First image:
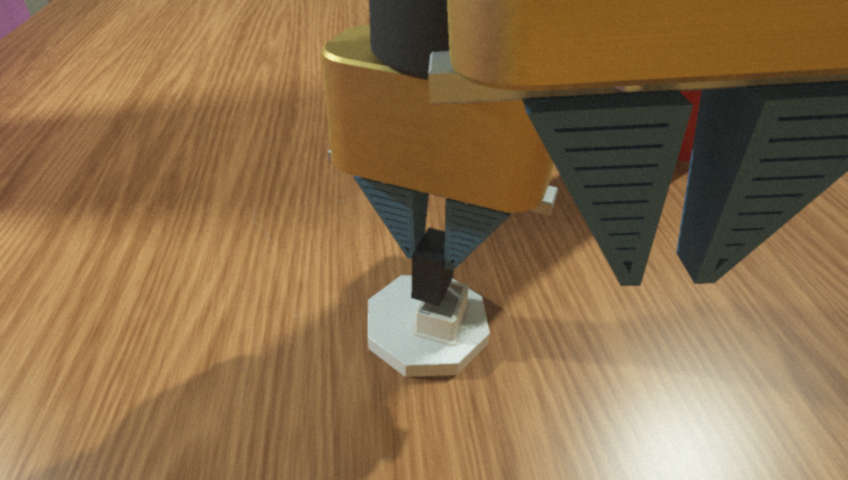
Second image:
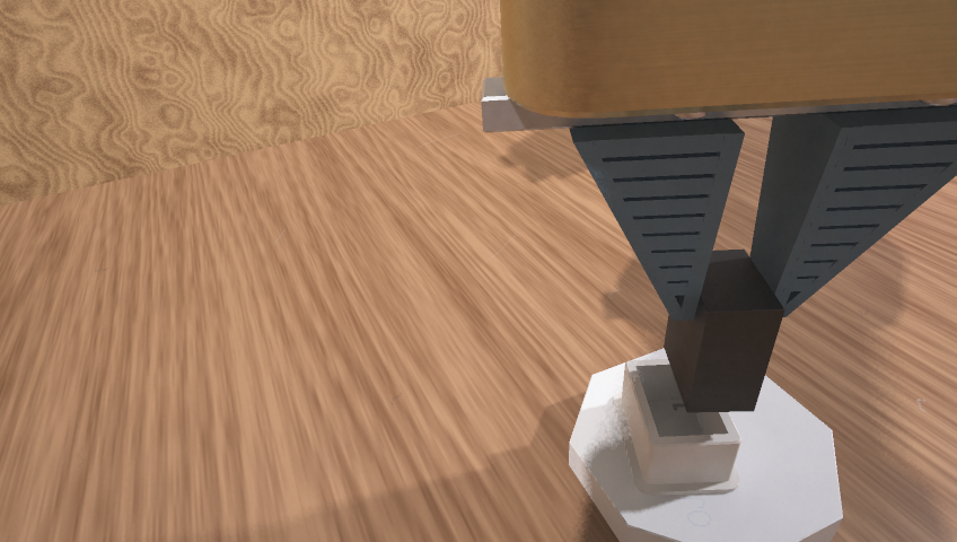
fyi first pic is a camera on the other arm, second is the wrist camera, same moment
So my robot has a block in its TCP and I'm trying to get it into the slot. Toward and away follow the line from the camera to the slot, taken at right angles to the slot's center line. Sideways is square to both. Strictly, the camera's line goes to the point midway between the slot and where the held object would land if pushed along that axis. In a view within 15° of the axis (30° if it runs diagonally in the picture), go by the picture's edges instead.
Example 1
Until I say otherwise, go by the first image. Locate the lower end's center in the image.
(432, 287)

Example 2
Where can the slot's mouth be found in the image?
(443, 298)

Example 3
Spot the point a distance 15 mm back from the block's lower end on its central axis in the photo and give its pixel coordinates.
(433, 265)

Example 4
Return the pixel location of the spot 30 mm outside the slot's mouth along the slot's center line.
(446, 252)

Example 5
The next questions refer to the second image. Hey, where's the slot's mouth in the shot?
(678, 397)

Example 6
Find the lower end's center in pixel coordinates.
(705, 376)

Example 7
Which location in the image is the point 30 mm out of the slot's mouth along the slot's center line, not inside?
(697, 296)

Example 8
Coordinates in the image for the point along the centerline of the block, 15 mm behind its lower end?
(716, 327)

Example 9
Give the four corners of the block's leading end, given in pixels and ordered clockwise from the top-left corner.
(663, 346), (721, 345), (754, 411), (686, 412)

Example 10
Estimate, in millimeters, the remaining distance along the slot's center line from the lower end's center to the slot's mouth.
5.9 mm

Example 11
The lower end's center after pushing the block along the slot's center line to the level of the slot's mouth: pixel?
(701, 394)

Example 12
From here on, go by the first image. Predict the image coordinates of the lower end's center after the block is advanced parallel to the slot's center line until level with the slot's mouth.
(432, 296)

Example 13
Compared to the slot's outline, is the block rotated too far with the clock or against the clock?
with

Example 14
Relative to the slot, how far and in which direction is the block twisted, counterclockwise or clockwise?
It's twisted 2° clockwise.

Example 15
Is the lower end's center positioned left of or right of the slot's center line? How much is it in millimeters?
5.5 mm left

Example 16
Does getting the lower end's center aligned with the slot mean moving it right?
yes

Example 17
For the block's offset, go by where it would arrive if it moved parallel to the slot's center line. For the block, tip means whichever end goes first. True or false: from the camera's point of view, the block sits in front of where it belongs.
False

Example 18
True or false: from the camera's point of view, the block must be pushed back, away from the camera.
False

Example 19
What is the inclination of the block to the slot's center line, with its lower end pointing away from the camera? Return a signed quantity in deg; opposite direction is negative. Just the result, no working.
0
